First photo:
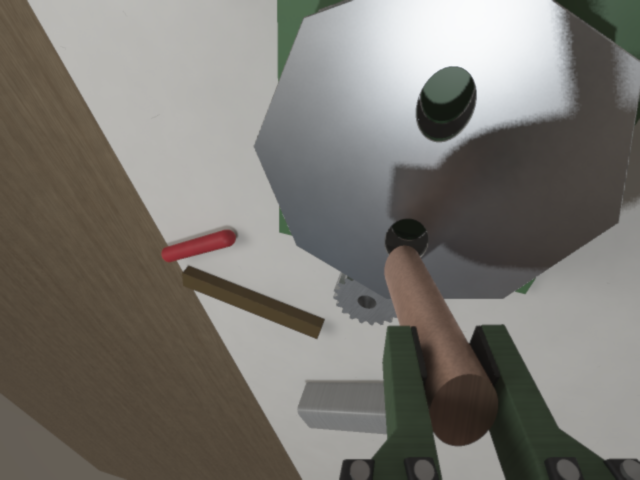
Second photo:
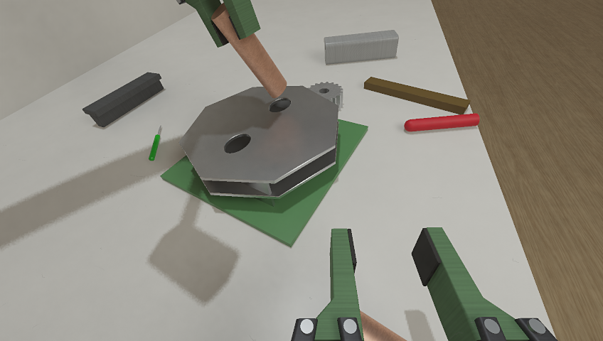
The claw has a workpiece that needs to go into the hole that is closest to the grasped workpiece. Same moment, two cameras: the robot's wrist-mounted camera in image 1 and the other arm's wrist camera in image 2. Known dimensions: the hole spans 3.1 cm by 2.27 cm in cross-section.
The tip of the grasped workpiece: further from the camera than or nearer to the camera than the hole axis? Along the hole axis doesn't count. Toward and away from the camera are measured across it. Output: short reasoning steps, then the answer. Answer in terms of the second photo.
The second photo: tip at [278, 88], hole at [279, 104]
The first photo: tip at [403, 269], hole at [406, 241]
Let g be the gap along the axis, d the offset away from the second photo's camera, and s the offset to the right in the second photo
s ≈ 2.1 mm
In the second photo it looks 17.2 mm out along the axis: 0.86 g + 0.5 d = 17.2
In the first photo it looks 1.3 mm across the axis (right is positive): 0.59 d - 0.81 s = 1.3
Solving: g = 17.0 mm, d = 5.1 mm
So: further
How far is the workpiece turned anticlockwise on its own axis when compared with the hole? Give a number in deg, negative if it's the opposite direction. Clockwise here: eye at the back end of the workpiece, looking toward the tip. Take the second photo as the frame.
+9
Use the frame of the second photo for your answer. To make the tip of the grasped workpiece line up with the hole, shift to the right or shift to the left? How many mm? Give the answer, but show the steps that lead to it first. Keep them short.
Tip at [278, 88], hole at [279, 104]
Gap along the axis ≈ 16.9 mm
Pushed straight in, it lands at [281, 102]
Its miss has a component of 1.8 px to the right
Scale that way ≈ 0.86 px/mm
Offset = 1.8 / 0.86 = 2.1 mm
So: left, 2.1 mm
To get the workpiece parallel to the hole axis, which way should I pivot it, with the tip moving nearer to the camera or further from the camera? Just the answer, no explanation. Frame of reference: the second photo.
nearer
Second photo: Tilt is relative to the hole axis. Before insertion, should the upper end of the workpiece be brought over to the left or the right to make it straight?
right
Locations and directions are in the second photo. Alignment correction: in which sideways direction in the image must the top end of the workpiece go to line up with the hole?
Right
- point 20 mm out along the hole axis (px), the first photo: [401, 266]
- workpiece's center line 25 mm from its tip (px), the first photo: [413, 294]
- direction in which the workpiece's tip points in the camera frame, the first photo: [0.02, -0.37, 0.93]
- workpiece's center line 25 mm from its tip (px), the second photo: [266, 71]
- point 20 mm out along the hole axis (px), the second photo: [276, 88]
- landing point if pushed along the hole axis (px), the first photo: [406, 249]
